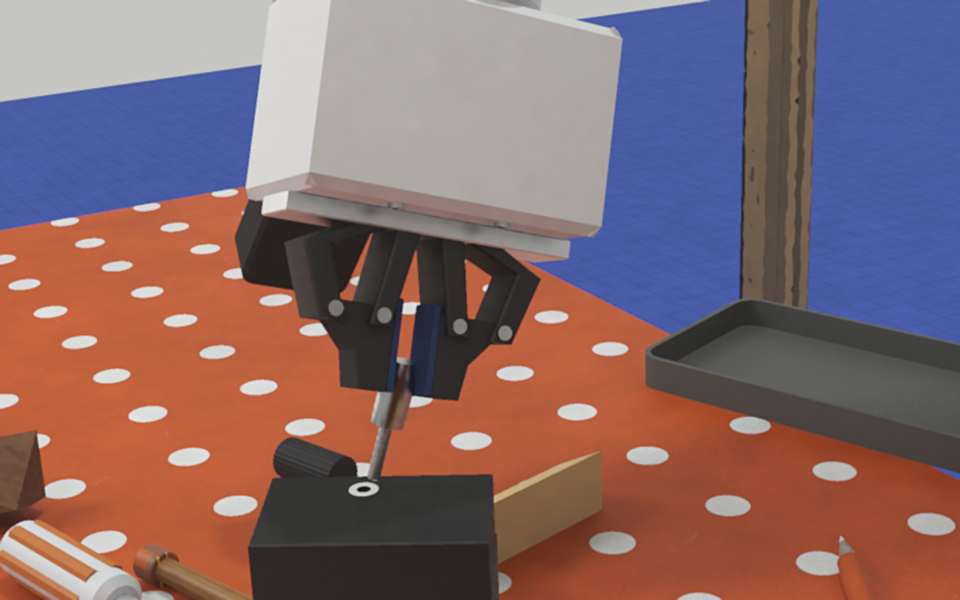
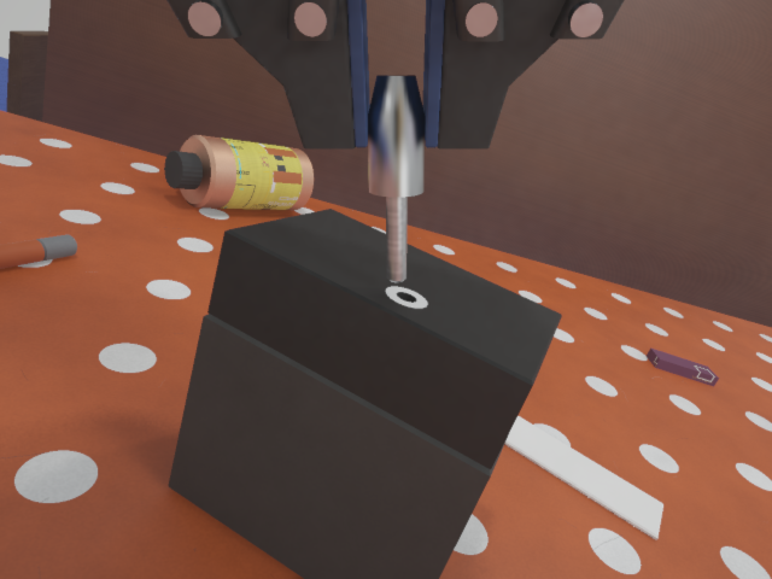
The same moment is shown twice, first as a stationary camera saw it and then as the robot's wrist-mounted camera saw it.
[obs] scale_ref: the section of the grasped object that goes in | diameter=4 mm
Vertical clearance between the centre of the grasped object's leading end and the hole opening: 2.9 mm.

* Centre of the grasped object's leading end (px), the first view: (373, 479)
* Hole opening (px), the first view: (363, 489)
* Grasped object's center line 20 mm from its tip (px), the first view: (389, 417)
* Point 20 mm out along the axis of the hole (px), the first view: (359, 428)
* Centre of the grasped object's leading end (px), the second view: (396, 280)
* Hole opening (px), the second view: (406, 297)
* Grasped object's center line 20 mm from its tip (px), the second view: (396, 180)
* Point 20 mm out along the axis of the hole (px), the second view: (440, 205)
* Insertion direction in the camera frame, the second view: [-0.31, 0.87, 0.37]
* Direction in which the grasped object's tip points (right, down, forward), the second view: [0.00, 0.92, 0.40]
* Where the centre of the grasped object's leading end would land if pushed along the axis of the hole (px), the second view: (392, 292)
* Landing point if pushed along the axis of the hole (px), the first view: (373, 487)
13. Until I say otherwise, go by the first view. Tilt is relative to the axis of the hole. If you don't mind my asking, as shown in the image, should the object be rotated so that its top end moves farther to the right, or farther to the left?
Its top end should move 17° farther to the left.
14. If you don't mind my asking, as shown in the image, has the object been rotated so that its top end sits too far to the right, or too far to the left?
Its top end sits 17° too far to the right.
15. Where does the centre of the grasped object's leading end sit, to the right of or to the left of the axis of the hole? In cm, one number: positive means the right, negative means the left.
+0.30
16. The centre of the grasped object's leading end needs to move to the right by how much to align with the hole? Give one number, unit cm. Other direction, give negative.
-0.30
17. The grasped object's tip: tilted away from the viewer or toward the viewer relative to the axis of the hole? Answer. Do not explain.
Toward
